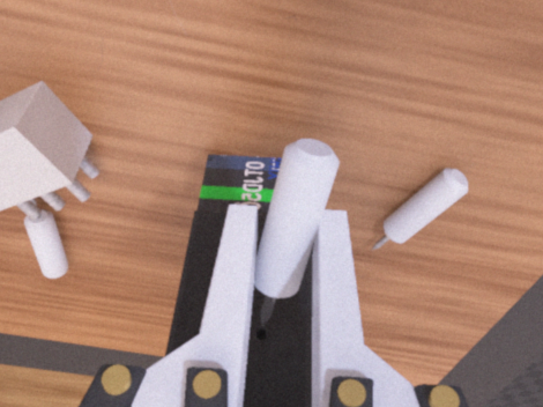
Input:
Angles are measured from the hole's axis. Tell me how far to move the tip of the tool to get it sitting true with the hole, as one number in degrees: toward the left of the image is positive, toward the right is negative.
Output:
-11.1°

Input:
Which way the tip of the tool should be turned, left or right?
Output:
It should be turned to the right.

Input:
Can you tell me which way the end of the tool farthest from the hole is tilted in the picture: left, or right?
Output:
Right

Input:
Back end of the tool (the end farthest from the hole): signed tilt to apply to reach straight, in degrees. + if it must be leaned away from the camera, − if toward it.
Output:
-14.5°

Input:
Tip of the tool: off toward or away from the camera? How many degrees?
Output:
Toward, 14.5°
